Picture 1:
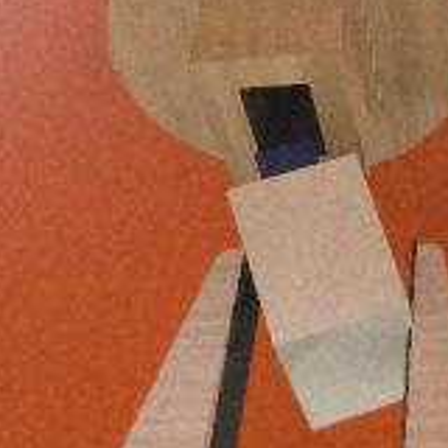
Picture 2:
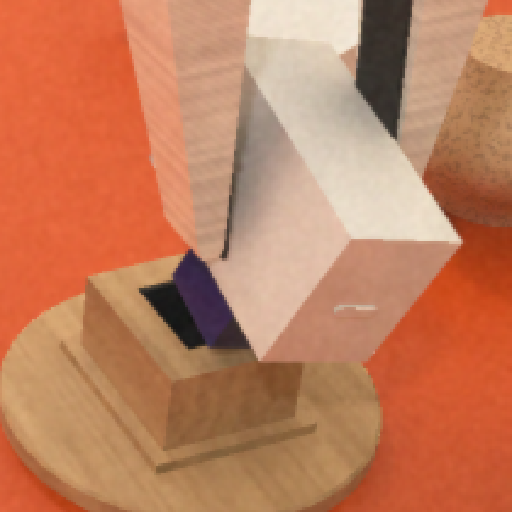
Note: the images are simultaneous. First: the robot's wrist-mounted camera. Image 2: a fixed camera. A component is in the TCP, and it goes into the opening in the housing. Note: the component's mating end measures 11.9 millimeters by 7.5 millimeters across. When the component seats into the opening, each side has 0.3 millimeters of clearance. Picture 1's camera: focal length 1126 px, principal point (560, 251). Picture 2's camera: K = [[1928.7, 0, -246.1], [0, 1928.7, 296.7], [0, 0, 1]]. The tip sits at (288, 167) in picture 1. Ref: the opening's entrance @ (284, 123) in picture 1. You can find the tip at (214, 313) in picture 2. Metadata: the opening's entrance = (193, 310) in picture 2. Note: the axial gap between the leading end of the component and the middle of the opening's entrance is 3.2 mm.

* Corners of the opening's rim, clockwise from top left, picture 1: (241, 90), (306, 85), (324, 153), (263, 158)
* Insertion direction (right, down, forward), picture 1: [-0.09, -0.79, 0.61]
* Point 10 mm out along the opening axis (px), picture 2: (202, 246)
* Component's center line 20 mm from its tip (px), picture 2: (294, 198)
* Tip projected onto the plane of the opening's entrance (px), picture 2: (211, 334)
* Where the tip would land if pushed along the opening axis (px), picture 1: (290, 149)
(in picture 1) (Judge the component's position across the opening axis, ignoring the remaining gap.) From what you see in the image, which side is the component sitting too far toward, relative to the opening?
The right
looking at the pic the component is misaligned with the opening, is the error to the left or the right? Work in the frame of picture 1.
to the right
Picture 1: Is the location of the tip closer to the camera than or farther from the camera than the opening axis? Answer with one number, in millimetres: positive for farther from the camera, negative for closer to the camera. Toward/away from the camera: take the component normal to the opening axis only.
5
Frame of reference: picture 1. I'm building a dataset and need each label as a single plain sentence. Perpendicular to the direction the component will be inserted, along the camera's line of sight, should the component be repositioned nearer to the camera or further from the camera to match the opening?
It should be repositioned nearer to the camera.
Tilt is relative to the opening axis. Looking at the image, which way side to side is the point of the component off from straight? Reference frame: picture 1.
Left
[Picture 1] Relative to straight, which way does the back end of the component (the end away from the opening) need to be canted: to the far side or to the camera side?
Camera side
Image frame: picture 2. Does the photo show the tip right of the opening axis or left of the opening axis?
Right
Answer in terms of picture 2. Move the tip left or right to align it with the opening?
Left
